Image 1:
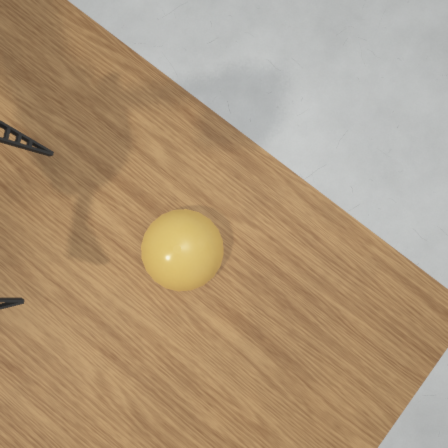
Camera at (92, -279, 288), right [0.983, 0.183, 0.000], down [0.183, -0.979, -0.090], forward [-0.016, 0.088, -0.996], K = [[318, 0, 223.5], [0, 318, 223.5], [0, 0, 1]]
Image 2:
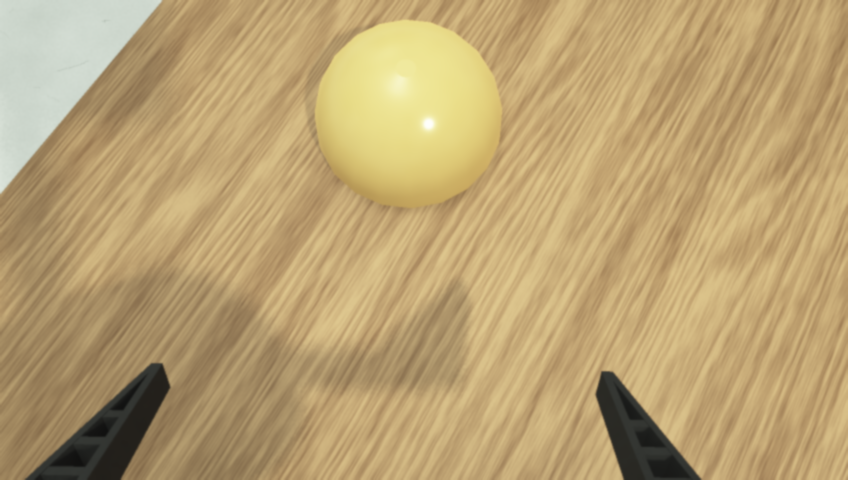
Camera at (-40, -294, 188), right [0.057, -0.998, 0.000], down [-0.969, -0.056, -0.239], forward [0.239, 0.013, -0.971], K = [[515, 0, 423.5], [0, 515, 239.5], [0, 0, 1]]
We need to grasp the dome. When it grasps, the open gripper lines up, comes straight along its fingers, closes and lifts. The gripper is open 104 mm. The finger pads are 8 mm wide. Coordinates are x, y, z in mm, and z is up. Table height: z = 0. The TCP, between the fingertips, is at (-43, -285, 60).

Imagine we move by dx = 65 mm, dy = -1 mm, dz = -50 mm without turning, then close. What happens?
A finger catches its edge, and pushes it aside.

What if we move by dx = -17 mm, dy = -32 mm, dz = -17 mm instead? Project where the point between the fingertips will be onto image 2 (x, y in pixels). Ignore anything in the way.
(503, 453)

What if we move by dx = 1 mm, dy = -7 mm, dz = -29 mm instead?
(414, 374)

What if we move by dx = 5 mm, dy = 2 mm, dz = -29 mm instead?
(385, 357)

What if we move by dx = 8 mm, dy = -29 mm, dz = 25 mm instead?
(521, 348)

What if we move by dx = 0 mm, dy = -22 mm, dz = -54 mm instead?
(459, 379)

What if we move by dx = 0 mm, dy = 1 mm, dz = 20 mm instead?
(371, 381)
